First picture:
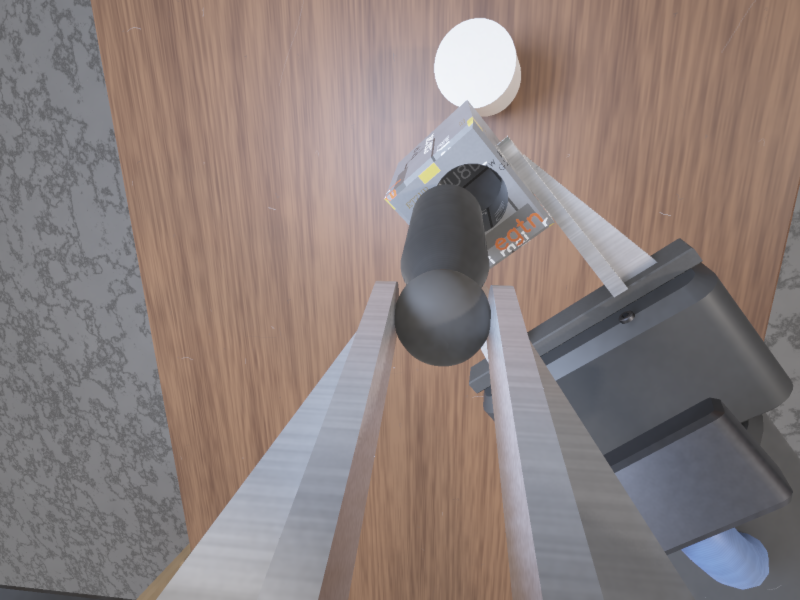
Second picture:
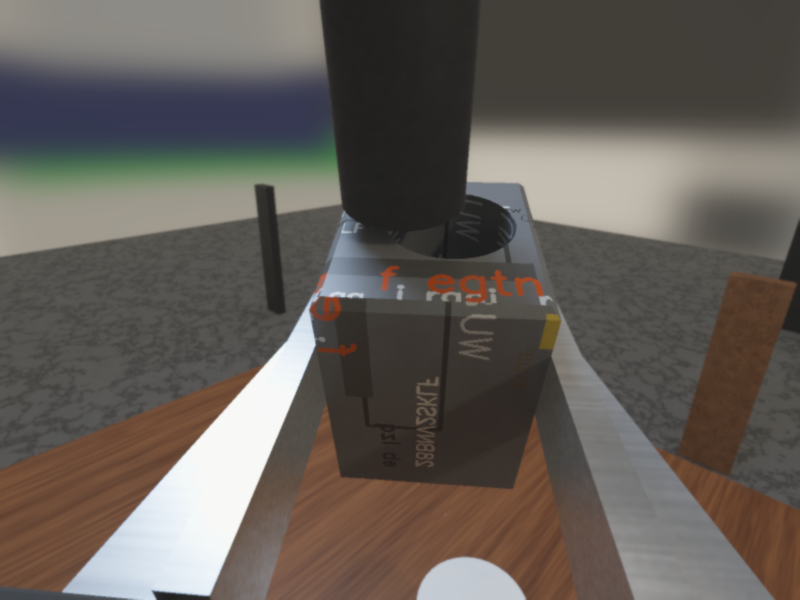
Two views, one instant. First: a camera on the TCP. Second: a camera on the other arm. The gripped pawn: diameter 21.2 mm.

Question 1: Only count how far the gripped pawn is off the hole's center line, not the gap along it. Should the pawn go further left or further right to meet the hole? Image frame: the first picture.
right

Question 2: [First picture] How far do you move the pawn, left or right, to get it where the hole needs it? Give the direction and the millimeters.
7.5 mm right

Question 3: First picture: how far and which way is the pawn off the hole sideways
7.5 mm left

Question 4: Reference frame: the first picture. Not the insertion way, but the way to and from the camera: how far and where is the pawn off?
3.8 mm too far from the camera
